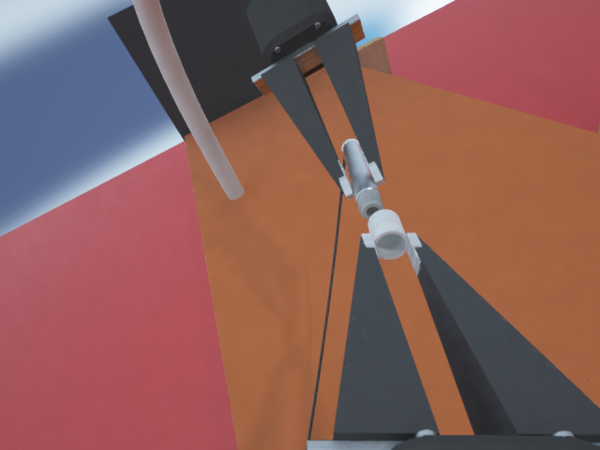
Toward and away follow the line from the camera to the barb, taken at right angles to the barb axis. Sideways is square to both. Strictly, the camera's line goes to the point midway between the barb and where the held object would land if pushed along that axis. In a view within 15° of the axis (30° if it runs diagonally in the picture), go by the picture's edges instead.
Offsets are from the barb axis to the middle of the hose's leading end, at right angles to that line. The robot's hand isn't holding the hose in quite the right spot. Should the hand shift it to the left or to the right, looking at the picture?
It should shift it to the left.
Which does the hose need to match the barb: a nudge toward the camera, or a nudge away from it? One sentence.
It needs a nudge toward the camera.
